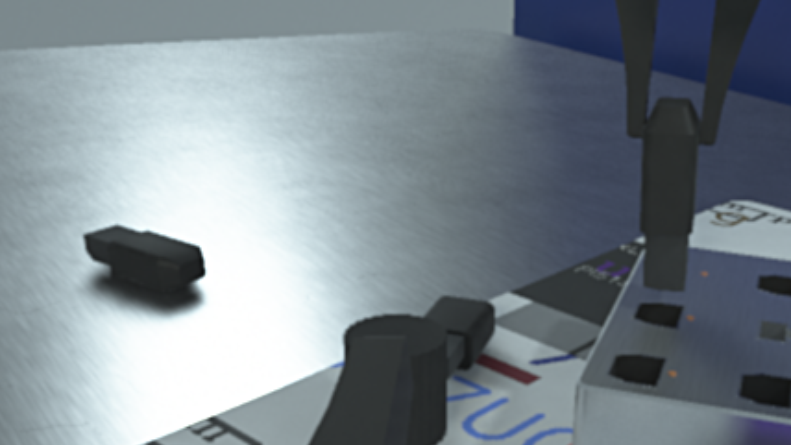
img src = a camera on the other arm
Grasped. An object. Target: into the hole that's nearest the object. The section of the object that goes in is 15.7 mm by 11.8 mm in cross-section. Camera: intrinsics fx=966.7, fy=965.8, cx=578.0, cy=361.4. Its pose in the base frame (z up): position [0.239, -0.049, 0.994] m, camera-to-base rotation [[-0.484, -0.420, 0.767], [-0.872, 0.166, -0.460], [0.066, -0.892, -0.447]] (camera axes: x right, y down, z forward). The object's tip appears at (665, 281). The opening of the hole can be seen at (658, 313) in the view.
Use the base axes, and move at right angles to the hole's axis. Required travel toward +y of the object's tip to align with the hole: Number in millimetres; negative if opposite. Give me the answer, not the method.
+4

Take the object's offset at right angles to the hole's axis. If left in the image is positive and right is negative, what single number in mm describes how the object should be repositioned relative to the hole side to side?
+1 mm

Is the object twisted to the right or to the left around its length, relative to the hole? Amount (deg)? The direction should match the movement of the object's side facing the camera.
4 degrees right

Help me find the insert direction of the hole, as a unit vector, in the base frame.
[0.00, 0.00, -1.00]

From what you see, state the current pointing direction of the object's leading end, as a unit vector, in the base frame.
[-0.04, -0.05, -1.00]

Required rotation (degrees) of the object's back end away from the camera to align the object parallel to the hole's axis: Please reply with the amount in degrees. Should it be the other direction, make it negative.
0

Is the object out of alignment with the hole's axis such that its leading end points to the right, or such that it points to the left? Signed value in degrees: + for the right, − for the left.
+4

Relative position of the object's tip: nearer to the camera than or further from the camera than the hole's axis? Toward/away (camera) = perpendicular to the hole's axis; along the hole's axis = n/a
further

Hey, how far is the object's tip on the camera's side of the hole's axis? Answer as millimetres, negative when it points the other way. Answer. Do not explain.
-6

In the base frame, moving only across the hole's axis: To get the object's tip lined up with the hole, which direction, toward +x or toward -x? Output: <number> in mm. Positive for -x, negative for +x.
+4

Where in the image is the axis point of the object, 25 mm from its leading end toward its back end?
(669, 195)

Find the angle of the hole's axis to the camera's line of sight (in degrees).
67

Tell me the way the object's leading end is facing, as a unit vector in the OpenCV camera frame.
[0.00, 0.90, 0.44]

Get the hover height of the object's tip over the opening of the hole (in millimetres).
8

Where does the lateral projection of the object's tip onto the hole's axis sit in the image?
(661, 288)

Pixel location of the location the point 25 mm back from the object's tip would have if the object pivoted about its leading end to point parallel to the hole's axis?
(674, 196)
